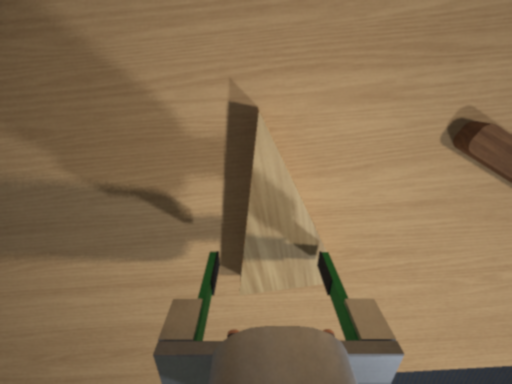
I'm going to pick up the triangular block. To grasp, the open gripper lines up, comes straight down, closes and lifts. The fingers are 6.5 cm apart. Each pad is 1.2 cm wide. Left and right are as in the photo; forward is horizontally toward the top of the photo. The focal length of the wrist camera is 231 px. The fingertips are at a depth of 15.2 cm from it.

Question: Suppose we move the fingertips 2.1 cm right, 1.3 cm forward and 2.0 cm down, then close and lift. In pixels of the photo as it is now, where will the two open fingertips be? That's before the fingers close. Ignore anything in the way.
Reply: [251, 225] and [342, 225]

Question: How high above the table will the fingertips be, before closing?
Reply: 0.6 cm

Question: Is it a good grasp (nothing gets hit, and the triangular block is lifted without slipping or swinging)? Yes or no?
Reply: No
